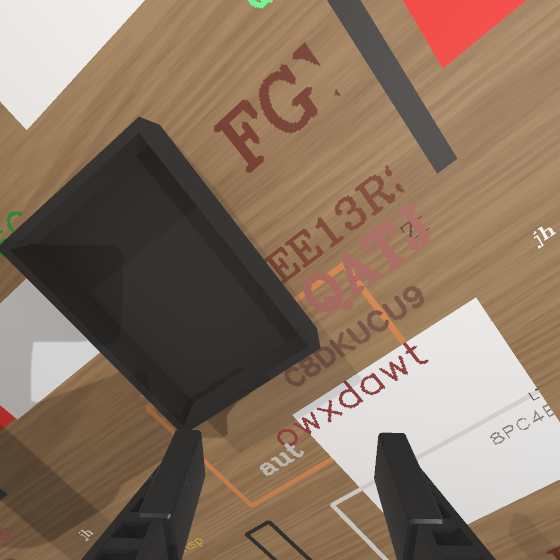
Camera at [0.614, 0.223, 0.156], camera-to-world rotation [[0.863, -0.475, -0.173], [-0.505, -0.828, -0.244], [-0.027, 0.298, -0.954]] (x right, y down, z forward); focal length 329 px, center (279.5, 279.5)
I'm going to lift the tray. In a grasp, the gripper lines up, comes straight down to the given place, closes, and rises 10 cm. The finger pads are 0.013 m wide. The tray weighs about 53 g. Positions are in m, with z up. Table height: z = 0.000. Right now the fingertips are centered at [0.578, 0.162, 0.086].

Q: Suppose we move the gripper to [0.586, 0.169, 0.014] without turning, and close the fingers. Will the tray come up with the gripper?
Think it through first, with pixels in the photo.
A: Open fingertips: [247, 312] and [345, 312]
Their height above the table: 0.014 m
Way in: clear.
The fingers overlap it by 0.007 m from their tips.
Width at the pads: 0.014 m
Once gripped, the pads press on it head-on.
Weight: about 53 g
Center of mass: [175, 289], 0.058 m horizontally from the middle of where it's gripped
The pads can hold that.
Answer: Yes.

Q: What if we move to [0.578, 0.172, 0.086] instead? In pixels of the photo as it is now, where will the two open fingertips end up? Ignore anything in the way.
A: [181, 425] and [358, 428]

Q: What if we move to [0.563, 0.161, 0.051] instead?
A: [195, 396] and [316, 397]

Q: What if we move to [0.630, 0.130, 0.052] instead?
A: [393, 384] and [521, 385]

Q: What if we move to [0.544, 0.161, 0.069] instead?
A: [133, 455] and [269, 457]

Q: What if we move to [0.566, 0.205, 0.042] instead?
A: [140, 289] and [263, 289]
